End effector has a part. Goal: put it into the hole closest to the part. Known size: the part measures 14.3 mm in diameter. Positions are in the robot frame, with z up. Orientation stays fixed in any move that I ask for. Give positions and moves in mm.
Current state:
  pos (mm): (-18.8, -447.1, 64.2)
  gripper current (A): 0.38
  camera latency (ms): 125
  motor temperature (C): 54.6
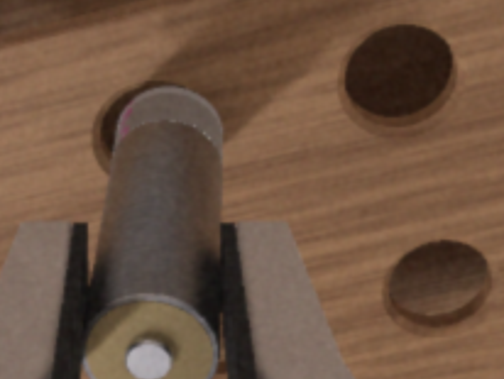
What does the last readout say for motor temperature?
54.6 C
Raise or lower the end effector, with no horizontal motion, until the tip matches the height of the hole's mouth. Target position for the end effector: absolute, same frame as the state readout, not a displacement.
(-18.8, -447.1, 62.4)
